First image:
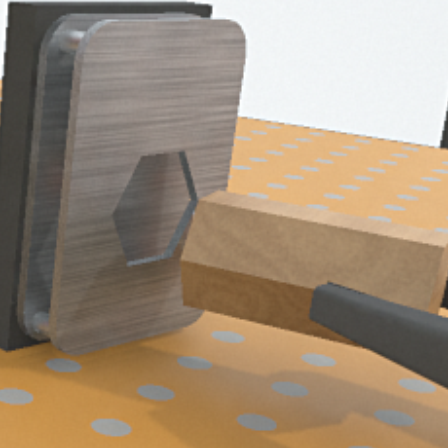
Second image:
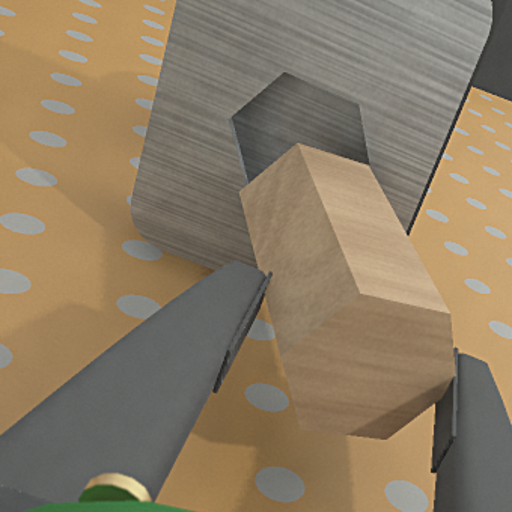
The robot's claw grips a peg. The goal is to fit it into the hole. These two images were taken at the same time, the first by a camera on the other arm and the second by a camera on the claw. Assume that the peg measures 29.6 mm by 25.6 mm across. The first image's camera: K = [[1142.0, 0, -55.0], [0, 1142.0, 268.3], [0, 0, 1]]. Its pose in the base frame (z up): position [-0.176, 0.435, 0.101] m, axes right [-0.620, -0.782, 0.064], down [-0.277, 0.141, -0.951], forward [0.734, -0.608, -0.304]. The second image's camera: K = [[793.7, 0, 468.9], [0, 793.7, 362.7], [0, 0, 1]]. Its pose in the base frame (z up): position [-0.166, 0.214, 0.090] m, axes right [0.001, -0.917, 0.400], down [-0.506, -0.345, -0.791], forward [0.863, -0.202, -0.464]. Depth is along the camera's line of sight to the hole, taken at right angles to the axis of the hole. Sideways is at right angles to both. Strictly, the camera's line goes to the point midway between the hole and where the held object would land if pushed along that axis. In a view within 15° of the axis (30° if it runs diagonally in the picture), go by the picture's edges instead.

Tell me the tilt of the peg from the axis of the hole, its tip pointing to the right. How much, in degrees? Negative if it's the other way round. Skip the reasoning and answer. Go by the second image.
-21
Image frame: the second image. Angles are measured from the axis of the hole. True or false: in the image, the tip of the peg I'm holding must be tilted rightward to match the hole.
True
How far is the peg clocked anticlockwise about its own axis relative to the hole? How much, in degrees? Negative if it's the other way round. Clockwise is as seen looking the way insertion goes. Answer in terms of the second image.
-2
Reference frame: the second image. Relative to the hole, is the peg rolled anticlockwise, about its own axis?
no
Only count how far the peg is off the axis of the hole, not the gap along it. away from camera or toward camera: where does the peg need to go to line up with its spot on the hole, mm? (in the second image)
toward camera, 7 mm
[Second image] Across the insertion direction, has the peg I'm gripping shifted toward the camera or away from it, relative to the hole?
It has shifted away from the camera.
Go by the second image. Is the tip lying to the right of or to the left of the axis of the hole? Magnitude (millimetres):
right, 8 mm
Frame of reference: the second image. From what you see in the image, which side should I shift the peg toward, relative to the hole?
The left
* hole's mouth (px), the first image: (156,208)
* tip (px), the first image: (200,247)
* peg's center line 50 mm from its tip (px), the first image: (422,294)
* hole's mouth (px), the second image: (301,149)
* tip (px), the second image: (311,211)
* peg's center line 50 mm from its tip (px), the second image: (369,360)
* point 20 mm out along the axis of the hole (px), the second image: (281,179)
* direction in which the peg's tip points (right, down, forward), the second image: [-0.32, -0.60, 0.73]
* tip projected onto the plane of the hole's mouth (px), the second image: (319,196)
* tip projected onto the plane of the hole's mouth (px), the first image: (170,236)
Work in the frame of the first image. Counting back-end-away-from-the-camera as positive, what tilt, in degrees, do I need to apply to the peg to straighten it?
-20 degrees
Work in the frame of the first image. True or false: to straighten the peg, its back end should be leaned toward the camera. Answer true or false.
true
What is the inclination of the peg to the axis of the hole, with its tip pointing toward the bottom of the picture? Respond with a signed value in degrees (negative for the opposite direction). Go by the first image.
6
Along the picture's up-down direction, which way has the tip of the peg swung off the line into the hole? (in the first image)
Downward
